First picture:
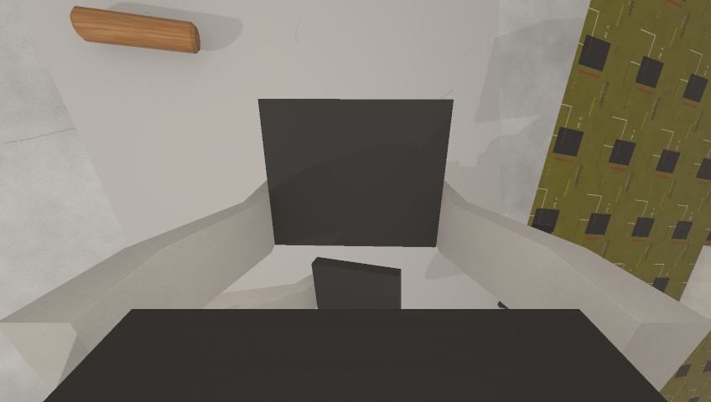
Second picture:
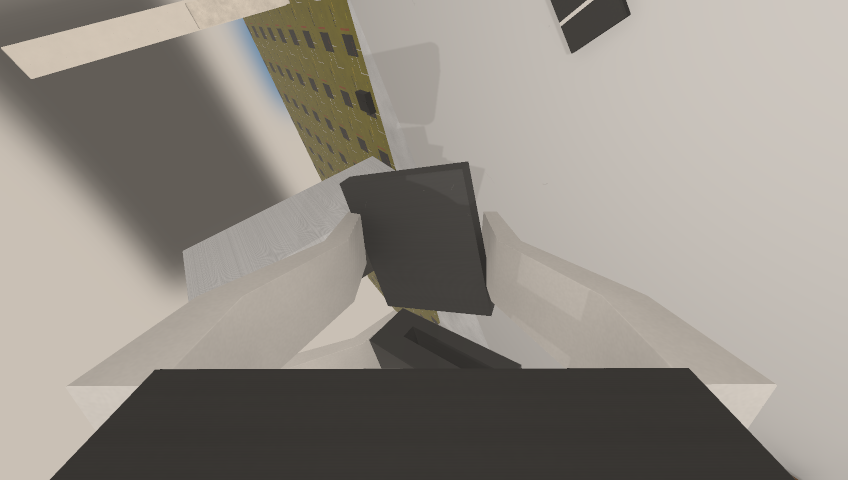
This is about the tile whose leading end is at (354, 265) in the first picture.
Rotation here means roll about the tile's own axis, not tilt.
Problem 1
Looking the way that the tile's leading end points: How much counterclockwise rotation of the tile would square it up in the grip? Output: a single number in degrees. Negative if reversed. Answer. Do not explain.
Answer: 23
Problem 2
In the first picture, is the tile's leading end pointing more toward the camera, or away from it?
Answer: Toward
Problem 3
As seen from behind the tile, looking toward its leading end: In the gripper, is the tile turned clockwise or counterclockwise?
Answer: Clockwise
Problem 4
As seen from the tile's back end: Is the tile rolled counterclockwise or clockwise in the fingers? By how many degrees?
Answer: 23° clockwise
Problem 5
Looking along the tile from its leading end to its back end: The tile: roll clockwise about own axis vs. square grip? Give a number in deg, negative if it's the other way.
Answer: -23
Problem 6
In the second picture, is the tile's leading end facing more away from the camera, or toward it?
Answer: Away
